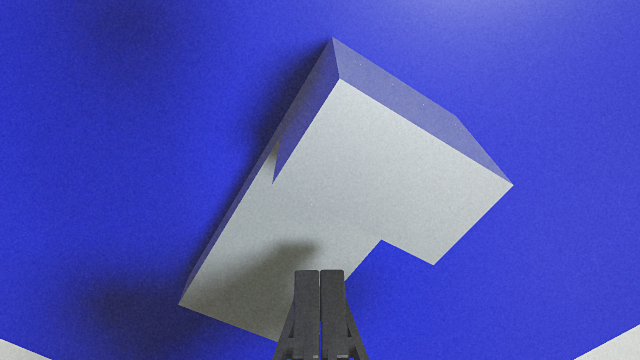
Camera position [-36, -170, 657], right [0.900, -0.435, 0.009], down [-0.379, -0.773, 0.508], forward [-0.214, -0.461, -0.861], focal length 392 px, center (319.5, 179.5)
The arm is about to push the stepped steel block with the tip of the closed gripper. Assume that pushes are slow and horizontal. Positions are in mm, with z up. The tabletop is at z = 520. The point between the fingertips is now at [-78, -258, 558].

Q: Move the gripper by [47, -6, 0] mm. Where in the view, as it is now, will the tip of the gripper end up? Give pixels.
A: [456, 240]

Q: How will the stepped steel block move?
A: It slides along with almost no turn.

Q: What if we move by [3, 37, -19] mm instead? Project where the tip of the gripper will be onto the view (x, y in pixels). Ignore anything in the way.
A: [279, 162]

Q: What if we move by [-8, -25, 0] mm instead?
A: [329, 325]

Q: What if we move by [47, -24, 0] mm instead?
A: [472, 276]

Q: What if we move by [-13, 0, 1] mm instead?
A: [287, 288]

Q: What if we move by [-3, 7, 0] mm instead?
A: [300, 263]

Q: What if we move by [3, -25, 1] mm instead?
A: [355, 320]

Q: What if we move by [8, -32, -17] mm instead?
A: [369, 289]
